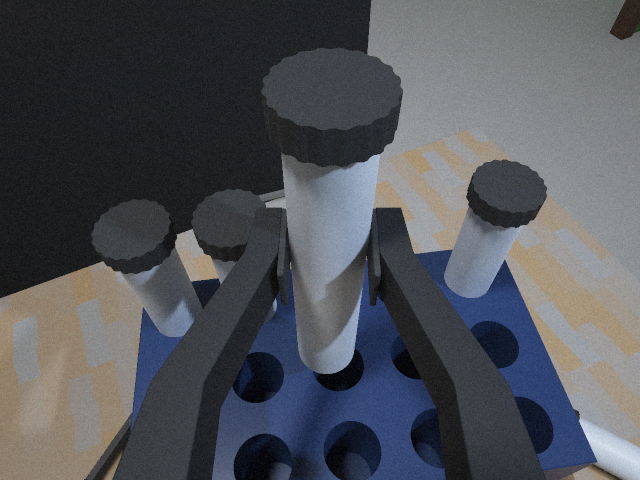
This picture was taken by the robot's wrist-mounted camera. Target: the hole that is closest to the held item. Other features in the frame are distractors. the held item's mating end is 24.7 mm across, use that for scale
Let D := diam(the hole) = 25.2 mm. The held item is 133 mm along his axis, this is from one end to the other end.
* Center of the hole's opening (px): [338, 365]
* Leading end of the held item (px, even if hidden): [326, 348]
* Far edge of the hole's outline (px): [338, 341]
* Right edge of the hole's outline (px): [363, 366]
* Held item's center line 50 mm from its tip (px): [327, 287]
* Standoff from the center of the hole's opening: 24 mm
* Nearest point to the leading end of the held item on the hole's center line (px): [338, 345]
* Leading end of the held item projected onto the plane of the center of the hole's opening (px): [326, 368]
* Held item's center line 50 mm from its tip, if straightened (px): [325, 290]
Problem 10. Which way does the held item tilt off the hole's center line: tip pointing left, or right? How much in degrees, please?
Left, 1°
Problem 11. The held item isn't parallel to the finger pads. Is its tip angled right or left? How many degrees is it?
Left, 1°
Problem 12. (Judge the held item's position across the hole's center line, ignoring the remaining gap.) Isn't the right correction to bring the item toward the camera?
No
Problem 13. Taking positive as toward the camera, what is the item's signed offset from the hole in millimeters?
+2 mm
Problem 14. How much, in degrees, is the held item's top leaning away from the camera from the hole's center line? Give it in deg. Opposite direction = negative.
1
